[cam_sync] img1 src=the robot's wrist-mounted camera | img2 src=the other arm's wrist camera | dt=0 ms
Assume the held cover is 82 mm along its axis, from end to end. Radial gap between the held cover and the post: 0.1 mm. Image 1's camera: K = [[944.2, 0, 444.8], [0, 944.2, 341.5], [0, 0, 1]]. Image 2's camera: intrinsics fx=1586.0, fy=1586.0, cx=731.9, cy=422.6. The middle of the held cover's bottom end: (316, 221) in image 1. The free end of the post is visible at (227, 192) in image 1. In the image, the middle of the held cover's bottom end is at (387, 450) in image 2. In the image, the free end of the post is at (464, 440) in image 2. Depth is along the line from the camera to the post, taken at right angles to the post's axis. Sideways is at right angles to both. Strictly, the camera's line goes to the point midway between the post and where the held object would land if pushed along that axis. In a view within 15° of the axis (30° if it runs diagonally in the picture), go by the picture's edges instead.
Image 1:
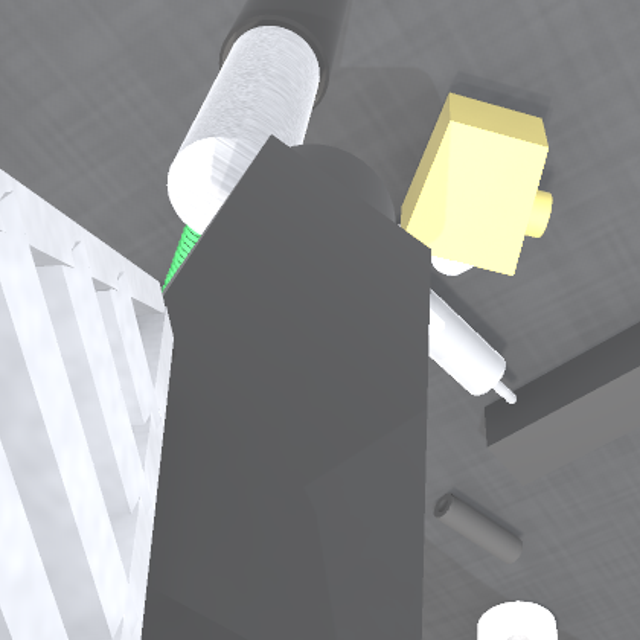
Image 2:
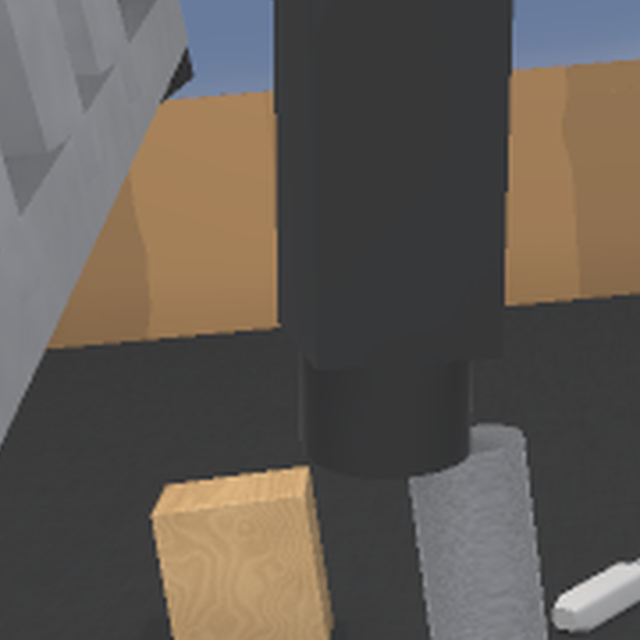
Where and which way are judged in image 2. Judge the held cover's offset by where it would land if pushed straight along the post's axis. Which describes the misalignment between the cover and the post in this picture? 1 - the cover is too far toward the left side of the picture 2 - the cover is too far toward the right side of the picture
1
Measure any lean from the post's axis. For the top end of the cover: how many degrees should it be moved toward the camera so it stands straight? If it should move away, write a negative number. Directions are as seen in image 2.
-6°
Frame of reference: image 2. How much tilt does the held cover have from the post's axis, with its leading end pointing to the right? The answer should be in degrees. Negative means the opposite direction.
-8
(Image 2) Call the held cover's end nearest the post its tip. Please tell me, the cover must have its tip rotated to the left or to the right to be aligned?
To the right.
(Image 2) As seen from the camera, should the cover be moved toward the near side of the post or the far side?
far
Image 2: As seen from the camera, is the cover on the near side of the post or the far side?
near
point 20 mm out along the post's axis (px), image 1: (194, 275)
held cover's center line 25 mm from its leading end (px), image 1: (288, 299)
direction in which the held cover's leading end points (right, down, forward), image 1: [-0.01, -0.44, 0.90]
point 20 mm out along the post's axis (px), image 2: (444, 286)
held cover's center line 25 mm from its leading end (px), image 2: (388, 249)
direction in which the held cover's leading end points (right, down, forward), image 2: [-0.08, 0.95, 0.32]
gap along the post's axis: 1.8 mm
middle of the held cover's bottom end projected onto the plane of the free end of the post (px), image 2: (389, 464)
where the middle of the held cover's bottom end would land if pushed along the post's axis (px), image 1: (318, 214)
